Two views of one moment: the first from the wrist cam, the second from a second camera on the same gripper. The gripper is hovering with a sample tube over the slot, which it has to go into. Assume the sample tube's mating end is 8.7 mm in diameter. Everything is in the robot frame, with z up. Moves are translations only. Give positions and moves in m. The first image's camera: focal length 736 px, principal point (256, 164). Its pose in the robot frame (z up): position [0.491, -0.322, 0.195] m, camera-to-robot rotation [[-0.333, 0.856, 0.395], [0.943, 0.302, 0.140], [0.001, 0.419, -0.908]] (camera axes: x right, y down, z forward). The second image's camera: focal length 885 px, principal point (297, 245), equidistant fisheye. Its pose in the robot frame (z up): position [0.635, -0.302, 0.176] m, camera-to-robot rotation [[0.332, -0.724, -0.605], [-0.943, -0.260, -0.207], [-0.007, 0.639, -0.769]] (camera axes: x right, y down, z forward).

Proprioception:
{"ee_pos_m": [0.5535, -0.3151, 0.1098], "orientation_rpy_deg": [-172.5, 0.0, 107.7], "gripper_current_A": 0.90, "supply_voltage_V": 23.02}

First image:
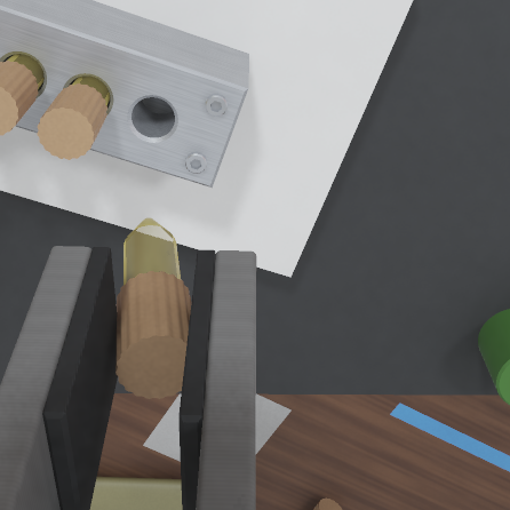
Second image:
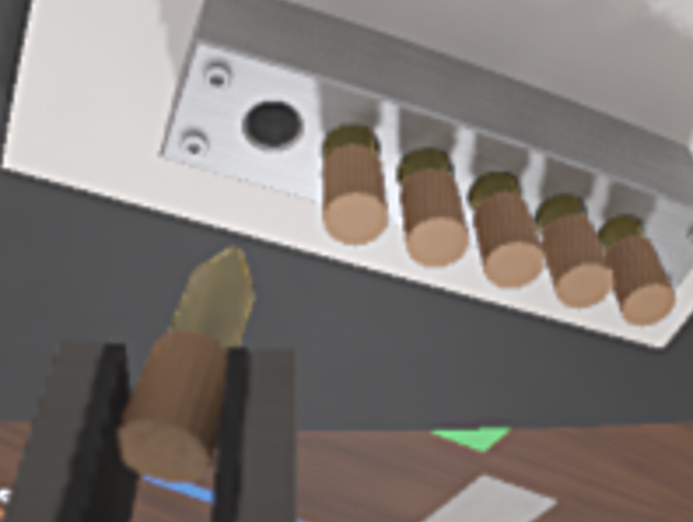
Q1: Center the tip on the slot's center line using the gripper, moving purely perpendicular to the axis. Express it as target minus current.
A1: [-0.0025, -0.0051, 0.0000]
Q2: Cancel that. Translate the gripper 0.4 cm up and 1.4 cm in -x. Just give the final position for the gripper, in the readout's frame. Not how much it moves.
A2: [0.5395, -0.3151, 0.1138]
